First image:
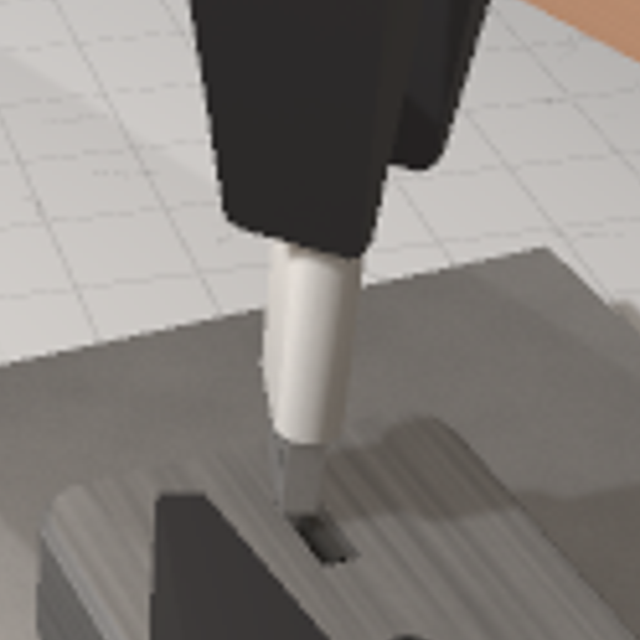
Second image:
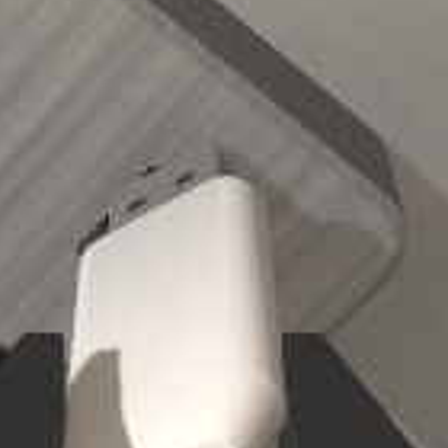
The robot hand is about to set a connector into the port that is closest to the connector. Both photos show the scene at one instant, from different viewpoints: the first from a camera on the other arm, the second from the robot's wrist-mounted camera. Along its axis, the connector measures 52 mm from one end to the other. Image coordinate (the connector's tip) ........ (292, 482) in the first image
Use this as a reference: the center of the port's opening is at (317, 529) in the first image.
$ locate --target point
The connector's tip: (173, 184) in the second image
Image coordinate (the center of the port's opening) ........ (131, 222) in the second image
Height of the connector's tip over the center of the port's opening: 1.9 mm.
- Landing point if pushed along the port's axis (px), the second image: (173, 176)
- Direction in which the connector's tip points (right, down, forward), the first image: [0.01, 0.76, 0.65]

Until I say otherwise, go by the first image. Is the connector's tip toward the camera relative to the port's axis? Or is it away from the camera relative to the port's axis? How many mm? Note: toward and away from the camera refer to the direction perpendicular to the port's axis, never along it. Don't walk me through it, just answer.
Away, 5.7 mm

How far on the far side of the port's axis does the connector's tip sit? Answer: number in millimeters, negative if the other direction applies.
5.7
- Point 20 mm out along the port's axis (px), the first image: (334, 385)
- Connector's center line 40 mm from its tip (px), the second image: (173, 401)

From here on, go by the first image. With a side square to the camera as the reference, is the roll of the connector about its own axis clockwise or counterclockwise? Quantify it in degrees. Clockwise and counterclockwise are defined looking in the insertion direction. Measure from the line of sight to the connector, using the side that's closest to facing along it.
Counterclockwise, 11°

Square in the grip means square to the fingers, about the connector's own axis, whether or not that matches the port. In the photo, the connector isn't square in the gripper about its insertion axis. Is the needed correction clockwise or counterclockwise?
Clockwise

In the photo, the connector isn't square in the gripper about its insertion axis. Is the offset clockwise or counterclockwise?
Counterclockwise
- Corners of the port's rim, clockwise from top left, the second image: (152, 164), (190, 193), (110, 278), (73, 250)

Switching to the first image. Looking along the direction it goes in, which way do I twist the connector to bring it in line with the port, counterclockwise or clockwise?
Twist it 19° counterclockwise.
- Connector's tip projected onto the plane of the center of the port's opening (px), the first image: (290, 495)

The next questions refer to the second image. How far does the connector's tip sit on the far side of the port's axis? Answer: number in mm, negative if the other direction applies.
-5.2

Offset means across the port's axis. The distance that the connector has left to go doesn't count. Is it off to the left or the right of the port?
right
